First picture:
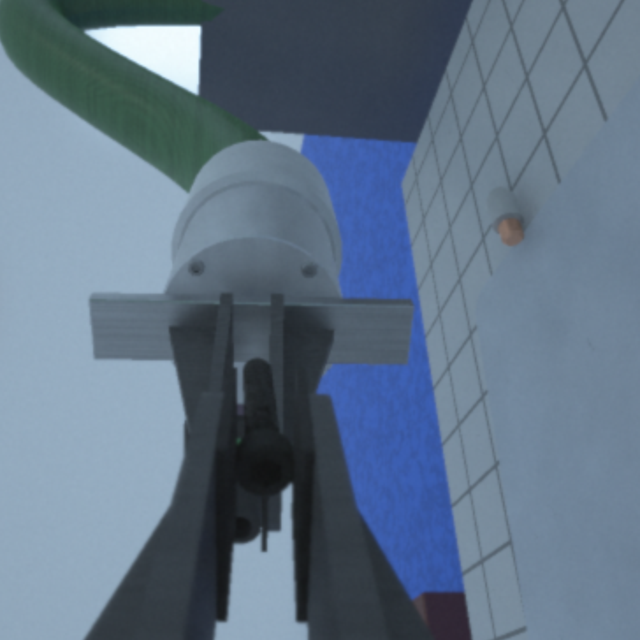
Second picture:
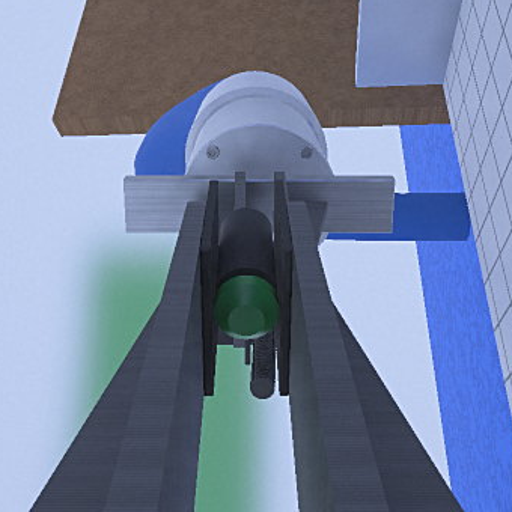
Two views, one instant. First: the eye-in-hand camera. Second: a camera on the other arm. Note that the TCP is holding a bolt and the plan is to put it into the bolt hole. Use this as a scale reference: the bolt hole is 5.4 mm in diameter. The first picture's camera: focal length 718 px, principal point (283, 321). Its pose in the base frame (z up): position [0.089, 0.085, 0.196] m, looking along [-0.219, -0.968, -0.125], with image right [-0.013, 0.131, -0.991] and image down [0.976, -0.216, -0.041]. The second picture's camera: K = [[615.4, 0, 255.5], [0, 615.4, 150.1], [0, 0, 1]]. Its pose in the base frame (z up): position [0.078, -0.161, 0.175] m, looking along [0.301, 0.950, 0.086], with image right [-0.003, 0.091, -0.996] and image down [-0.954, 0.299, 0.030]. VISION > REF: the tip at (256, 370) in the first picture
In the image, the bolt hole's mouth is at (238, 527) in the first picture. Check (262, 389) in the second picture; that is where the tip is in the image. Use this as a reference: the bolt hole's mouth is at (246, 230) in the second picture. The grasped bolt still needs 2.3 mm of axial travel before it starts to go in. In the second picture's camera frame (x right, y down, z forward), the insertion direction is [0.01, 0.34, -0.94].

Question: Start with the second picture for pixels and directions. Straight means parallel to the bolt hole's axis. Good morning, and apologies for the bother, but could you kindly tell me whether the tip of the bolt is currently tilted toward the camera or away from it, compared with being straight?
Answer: Toward
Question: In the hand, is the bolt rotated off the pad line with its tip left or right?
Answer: Left
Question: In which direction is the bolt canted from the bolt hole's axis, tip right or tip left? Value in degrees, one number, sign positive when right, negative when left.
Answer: -3
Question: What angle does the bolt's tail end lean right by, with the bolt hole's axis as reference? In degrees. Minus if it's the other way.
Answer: +3
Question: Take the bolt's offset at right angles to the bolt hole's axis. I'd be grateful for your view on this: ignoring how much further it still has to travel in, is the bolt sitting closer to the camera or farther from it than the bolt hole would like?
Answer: farther
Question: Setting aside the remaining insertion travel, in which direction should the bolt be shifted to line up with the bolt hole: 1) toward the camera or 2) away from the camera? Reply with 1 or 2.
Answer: 1
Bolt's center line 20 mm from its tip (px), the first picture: (261, 429)
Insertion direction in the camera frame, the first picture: [-0.01, -0.42, 0.91]
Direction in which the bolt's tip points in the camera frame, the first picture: [-0.07, -0.35, 0.93]
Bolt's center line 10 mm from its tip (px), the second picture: (263, 358)
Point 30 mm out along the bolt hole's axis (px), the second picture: (246, 166)
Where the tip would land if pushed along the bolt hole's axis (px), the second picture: (262, 397)
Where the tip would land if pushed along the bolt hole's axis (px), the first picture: (257, 364)
